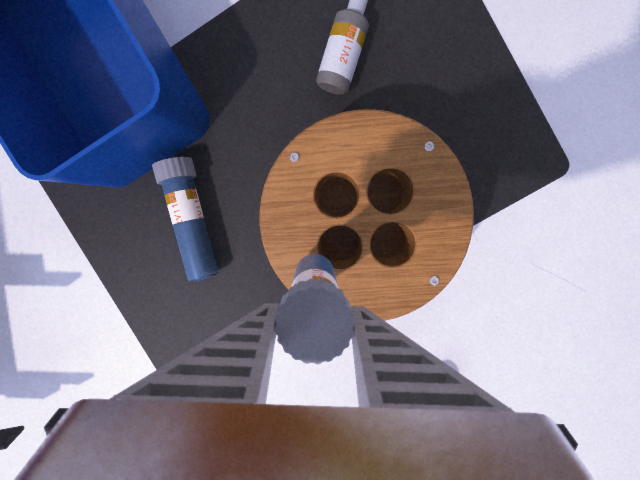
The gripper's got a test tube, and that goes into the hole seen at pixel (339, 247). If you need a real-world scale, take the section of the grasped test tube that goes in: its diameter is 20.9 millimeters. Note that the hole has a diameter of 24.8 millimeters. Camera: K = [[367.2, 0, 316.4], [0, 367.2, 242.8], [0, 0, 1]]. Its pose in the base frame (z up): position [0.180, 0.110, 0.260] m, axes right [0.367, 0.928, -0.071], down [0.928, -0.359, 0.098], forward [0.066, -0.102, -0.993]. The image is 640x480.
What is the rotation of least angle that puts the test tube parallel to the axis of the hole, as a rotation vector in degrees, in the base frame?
[3, -4, 0]

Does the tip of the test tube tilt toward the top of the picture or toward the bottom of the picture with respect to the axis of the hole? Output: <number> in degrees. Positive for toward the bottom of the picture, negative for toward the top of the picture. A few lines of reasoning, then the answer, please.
Tip at (314, 272)
50 mm back along its center line: (314, 298)
If it were straight, that would be at (305, 294)
The difference has a component of 4.5 px toward the bottom of the picture
At about 2.4 px/mm, that's 4.5 / 2.4 = 1.9 mm
Its tail end leans asin(1.9 / 50) = 2° that way, so its tip points toward the top of the picture
Final answer: -2

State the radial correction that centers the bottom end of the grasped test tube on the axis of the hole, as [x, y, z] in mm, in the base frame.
[-6.9, 17.3, 0.0]

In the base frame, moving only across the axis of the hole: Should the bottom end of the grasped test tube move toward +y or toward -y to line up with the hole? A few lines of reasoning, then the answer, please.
Move to the right ≈ 13.6 mm, along [0.37, 0.93, 0.00]
Move toward the bottom of the picture ≈ -12.8 mm, along [0.93, -0.37, 0.00]
y: 13.6 × 0.93 + -12.8 × -0.37 = 17.4 mm
Final answer: +y

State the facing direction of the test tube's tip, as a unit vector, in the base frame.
[-0.06, -0.06, -1.00]

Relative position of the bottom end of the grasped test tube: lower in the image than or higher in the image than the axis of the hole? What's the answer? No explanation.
lower

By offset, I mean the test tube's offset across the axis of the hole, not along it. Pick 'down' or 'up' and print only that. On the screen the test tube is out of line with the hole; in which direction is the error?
down

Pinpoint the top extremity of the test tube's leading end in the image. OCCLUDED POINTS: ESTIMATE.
(314, 255)

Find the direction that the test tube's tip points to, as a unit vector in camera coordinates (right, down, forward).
[-0.01, -0.14, 0.99]

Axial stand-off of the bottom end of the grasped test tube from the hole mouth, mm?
Can't tell exactly from nearly end-on: probably 0 to 16 mm. A side view would help.

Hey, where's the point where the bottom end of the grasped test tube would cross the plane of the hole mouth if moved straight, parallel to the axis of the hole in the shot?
(315, 269)
